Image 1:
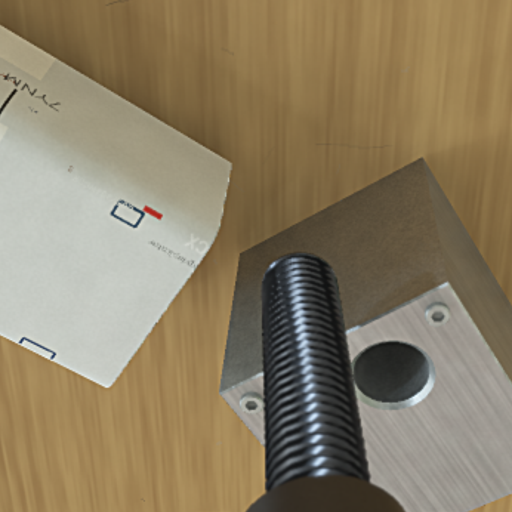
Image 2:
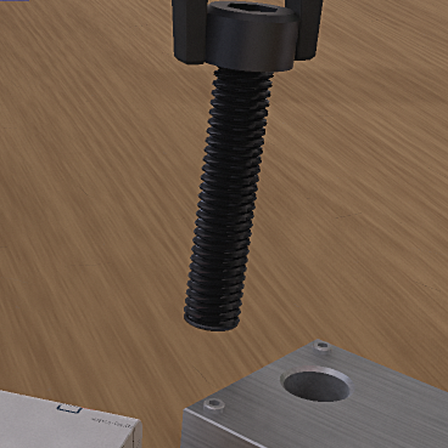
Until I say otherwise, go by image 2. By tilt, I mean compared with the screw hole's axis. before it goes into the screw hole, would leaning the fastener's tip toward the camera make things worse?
yes
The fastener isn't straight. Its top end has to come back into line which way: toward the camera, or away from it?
toward
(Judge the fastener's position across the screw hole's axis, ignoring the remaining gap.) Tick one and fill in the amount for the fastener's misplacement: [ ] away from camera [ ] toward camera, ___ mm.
Away from camera, 17.5 mm
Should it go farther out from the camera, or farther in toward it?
Farther in toward the camera, 17.5 mm.
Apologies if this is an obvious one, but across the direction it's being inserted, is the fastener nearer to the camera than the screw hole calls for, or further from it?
further
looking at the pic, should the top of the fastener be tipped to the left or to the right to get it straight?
left
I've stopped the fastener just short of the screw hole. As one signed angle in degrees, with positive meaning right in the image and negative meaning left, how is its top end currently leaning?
2°
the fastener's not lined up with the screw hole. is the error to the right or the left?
to the left
